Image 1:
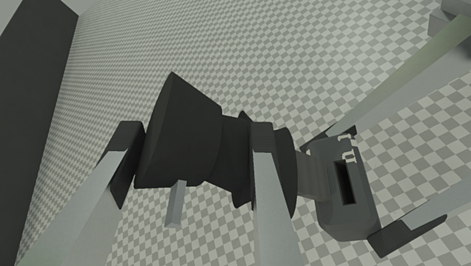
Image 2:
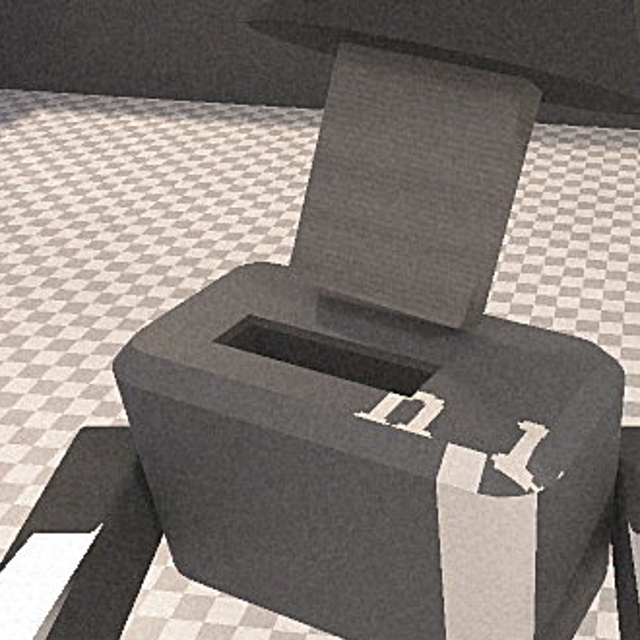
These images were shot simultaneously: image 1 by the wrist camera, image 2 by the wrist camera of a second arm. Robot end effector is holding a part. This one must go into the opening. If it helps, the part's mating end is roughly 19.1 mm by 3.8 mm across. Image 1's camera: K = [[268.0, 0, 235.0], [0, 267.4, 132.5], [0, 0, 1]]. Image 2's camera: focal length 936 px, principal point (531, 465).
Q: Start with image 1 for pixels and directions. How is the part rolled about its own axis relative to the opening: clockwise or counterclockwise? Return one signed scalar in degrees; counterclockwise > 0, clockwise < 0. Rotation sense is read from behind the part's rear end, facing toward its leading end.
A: -1

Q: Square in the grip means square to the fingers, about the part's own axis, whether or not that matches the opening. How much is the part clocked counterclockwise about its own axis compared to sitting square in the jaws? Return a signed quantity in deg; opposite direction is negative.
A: -3

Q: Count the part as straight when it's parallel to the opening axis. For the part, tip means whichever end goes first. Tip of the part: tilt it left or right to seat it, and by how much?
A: Left by 32°

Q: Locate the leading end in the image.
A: (325, 181)

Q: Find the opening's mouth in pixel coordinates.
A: (344, 181)

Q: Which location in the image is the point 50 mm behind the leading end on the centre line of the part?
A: (226, 150)

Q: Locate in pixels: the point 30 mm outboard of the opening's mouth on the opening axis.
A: (328, 152)

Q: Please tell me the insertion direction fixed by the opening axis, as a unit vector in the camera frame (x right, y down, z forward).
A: [0.48, 0.47, 0.74]

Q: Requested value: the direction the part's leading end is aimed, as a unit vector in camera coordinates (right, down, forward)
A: [0.87, 0.30, 0.39]

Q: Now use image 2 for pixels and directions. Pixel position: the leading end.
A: (381, 304)

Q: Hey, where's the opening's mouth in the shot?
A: (325, 353)

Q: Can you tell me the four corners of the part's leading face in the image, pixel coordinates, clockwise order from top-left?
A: (291, 278), (312, 282), (473, 331), (457, 328)

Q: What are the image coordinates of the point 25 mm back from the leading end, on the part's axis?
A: (448, 29)

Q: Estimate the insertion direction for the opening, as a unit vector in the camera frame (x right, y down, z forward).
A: [-0.01, 0.78, 0.63]

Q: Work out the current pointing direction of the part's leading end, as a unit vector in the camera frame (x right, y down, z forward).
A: [-0.27, 0.95, 0.17]

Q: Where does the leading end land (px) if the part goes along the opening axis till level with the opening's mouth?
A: (382, 317)

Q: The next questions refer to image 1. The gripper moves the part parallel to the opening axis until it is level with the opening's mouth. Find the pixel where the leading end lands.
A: (325, 182)

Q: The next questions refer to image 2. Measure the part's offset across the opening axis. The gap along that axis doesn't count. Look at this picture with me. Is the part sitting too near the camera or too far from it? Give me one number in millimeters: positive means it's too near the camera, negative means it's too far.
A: -5.5 mm
